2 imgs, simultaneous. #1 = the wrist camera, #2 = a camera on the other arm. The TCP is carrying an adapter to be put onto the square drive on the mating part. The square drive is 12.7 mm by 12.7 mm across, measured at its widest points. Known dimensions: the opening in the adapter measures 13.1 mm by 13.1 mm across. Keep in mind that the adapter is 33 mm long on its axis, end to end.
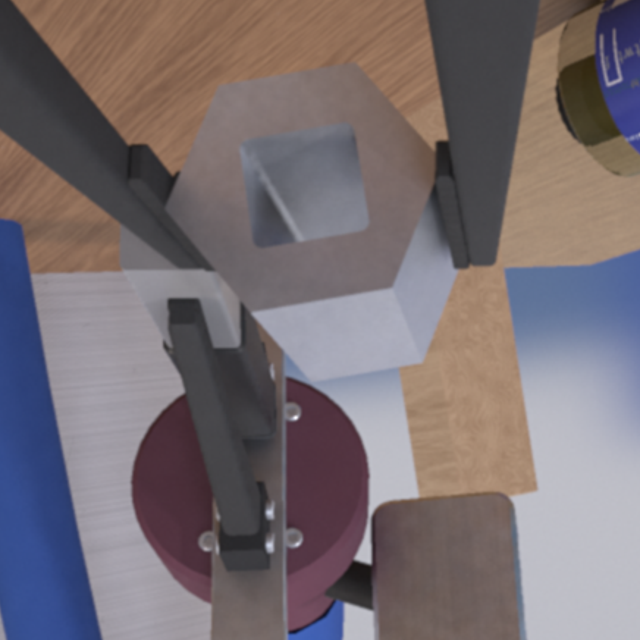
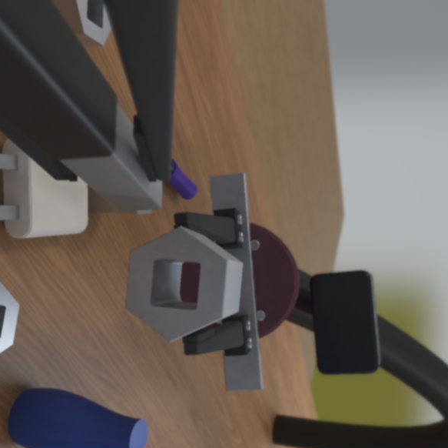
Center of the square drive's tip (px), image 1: (166, 228)
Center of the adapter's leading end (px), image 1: (353, 281)
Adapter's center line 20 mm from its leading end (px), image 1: (326, 228)
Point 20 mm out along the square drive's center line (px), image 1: (138, 165)
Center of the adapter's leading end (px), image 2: (175, 284)
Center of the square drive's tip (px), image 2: (139, 188)
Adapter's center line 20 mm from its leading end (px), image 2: (191, 283)
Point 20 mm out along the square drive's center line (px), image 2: (158, 209)
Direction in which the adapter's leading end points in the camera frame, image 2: [-0.17, -0.01, -0.98]
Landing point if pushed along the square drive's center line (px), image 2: (171, 281)
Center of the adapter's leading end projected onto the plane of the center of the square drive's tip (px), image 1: (353, 290)
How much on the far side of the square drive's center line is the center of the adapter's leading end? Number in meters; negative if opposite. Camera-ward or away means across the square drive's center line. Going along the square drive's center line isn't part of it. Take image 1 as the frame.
-0.0146
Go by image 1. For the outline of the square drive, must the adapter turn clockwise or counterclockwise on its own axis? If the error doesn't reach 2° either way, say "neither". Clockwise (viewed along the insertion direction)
Clockwise
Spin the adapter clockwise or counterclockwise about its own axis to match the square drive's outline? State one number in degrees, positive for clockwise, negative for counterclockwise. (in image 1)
+7
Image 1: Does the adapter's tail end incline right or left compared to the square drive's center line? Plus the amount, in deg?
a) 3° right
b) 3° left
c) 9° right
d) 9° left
d
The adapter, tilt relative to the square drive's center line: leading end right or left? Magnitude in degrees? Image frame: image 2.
1° left
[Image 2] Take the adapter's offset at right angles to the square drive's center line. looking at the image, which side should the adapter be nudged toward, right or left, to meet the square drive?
left
